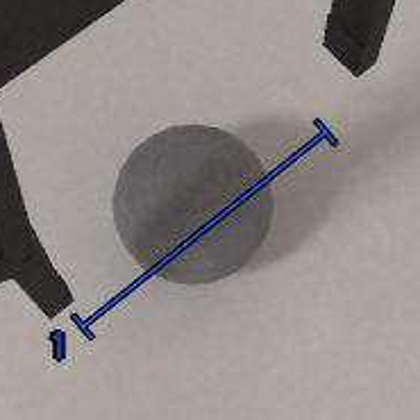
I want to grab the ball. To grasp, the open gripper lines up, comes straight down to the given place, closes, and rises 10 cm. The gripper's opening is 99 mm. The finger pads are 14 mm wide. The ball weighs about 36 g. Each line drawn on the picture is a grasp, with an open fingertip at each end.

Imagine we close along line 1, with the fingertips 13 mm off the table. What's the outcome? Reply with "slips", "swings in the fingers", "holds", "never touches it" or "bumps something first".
holds
